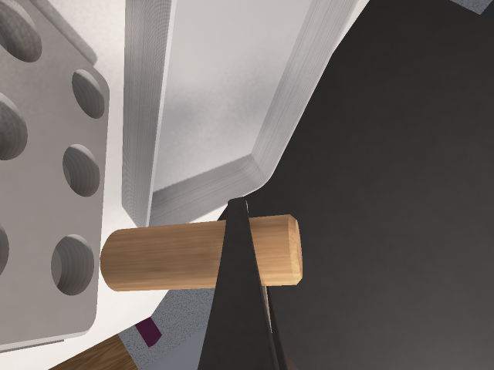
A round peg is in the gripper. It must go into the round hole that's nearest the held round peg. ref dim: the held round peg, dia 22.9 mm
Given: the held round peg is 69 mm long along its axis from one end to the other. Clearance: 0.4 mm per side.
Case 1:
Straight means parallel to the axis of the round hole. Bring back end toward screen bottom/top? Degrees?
Toward screen top, 4°

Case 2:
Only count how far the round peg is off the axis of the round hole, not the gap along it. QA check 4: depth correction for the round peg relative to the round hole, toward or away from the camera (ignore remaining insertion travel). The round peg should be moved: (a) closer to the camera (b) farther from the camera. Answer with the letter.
b

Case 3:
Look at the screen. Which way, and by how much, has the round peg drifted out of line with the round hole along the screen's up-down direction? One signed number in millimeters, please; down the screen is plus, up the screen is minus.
+1 mm

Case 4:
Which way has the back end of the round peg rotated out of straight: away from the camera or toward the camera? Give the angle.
Toward the camera, 3°
